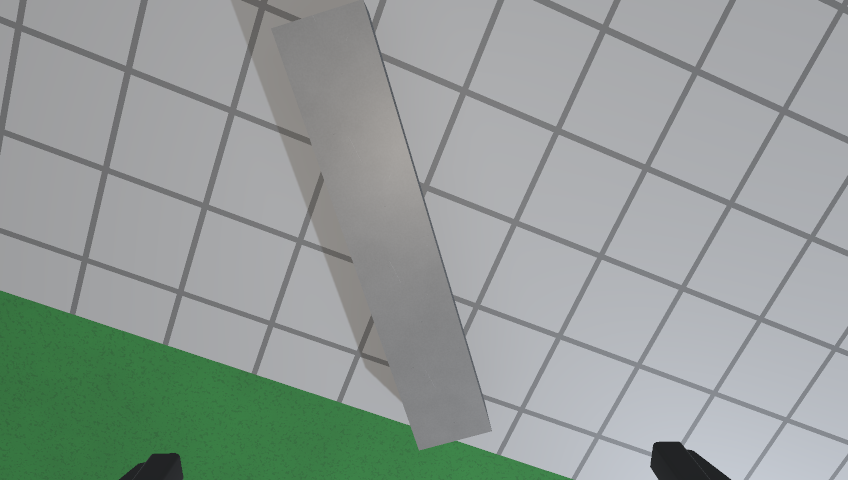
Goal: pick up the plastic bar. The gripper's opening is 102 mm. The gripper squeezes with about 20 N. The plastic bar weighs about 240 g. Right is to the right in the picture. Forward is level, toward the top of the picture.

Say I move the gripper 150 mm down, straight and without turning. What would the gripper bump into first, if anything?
Nothing

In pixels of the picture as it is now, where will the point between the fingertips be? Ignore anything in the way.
(415, 255)

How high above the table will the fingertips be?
14 mm

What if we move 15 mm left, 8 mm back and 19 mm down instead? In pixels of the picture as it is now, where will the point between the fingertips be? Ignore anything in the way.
(360, 435)
